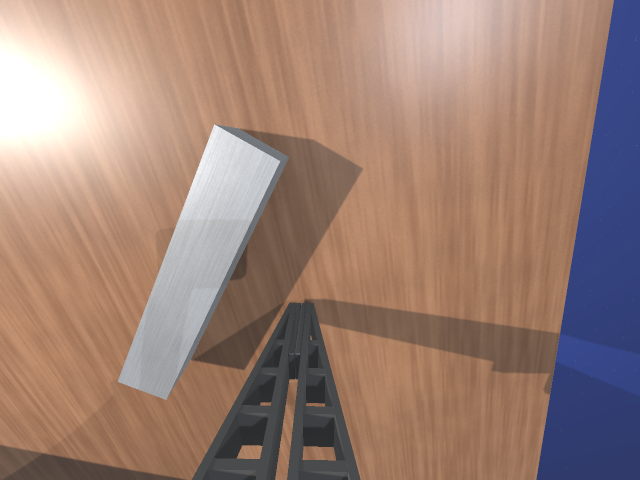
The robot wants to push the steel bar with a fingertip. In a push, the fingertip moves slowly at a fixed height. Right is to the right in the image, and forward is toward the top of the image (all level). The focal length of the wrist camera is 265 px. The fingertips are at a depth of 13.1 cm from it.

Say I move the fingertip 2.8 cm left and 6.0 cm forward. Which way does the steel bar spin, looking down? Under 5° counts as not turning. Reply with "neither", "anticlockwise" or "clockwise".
anticlockwise
